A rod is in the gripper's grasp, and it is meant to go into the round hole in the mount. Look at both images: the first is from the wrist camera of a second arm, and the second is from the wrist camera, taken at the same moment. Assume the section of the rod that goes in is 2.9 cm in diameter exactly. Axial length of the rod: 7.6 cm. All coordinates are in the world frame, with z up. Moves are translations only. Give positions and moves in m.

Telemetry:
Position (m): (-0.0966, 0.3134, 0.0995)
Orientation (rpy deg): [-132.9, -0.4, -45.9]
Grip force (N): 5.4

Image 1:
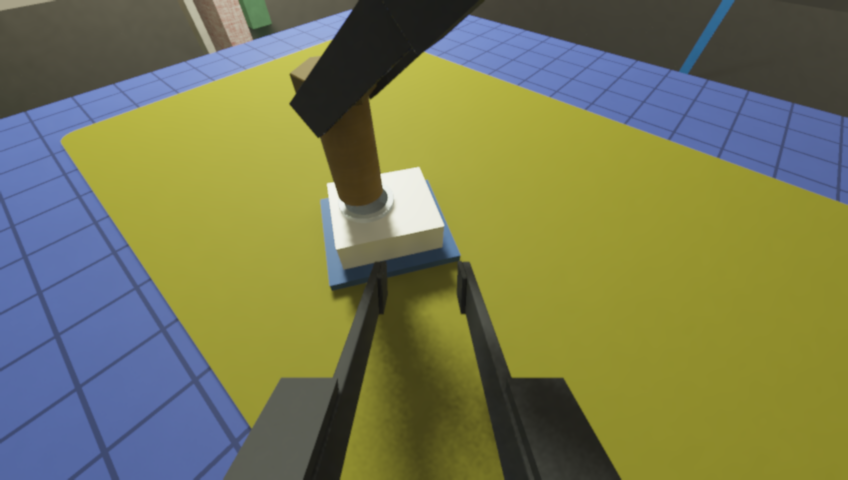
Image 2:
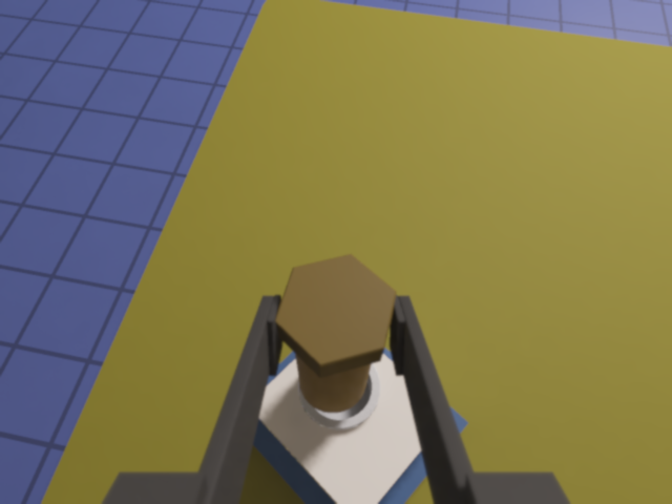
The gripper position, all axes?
(-0.0966, 0.3134, 0.0995)

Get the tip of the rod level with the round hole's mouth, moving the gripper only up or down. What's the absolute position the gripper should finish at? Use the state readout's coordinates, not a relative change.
(-0.0966, 0.3134, 0.0918)

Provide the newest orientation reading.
[-132.9, -0.4, -45.9]
